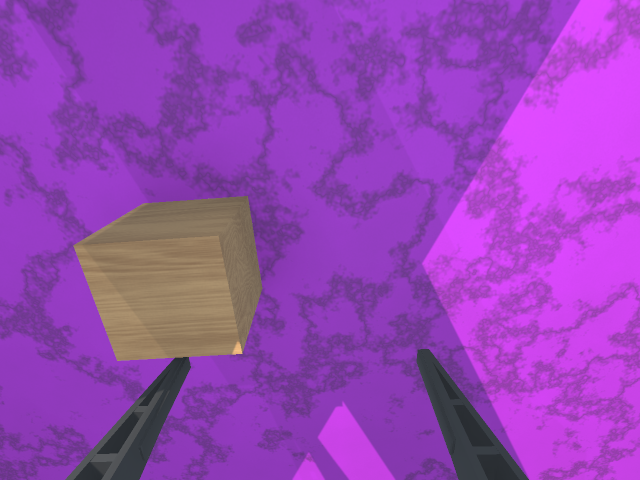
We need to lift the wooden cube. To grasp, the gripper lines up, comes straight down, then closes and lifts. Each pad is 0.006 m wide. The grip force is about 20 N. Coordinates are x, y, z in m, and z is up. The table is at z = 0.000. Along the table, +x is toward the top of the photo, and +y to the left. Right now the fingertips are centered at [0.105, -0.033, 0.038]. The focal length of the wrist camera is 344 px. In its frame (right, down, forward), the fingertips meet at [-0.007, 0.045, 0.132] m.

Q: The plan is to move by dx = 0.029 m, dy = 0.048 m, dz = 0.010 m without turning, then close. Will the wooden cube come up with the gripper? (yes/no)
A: no
